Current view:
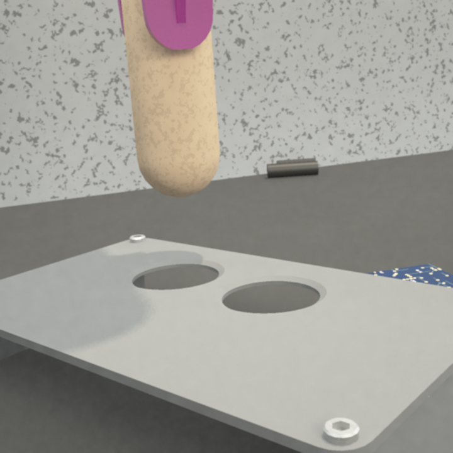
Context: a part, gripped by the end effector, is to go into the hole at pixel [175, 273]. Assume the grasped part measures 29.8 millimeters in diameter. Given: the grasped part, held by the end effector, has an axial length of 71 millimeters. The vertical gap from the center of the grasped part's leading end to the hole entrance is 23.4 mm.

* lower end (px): (181,195)
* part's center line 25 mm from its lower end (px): (176,126)
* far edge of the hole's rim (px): (174,261)
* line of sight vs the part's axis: 79.4°
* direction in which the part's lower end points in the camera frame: [0.07, 0.97, 0.24]
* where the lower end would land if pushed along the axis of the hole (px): (187,256)
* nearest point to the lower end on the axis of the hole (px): (169,207)

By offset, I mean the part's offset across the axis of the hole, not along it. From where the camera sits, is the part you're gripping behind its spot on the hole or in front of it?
Behind
